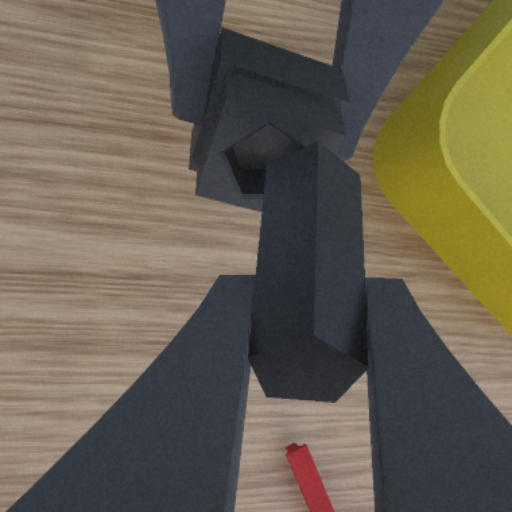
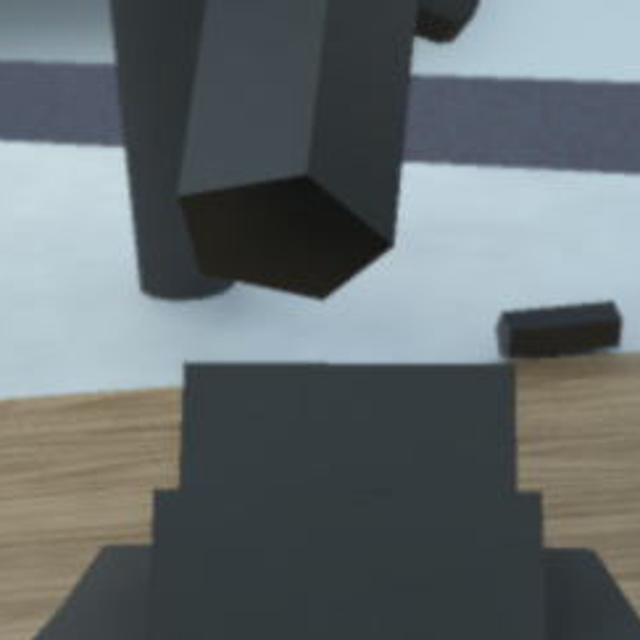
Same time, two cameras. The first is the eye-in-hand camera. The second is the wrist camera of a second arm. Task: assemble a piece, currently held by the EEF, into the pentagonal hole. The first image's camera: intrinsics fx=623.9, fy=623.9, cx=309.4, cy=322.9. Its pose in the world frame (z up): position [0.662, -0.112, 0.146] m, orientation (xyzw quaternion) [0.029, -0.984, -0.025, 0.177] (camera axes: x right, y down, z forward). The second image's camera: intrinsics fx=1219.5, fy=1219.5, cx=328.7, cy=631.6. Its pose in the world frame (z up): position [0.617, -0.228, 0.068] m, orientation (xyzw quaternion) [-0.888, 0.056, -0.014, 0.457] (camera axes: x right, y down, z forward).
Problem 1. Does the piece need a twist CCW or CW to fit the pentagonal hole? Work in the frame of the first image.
It needs a 2.9° twist CCW.
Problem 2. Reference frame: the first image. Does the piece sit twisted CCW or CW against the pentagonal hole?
It sits twisted 2.9° CW.
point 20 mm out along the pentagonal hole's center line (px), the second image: [351, 200]
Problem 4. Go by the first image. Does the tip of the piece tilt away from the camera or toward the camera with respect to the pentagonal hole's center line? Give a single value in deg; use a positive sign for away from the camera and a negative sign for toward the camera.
-1.3
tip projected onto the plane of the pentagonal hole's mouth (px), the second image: [277, 385]
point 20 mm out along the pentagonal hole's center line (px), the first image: [272, 233]
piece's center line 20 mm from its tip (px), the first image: [309, 261]
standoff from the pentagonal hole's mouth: 0.0120 m
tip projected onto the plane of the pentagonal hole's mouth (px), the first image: [307, 144]
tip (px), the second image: [280, 241]
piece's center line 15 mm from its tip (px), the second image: [300, 79]
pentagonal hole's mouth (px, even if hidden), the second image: [349, 422]
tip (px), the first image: [312, 182]
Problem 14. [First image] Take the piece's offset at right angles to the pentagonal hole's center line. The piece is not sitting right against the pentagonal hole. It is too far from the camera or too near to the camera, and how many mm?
Too near to the camera, by 4.4 mm.
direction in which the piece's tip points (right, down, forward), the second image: [-0.10, 0.96, -0.27]
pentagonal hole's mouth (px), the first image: [268, 166]
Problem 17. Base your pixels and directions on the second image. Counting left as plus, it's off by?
5.7 mm
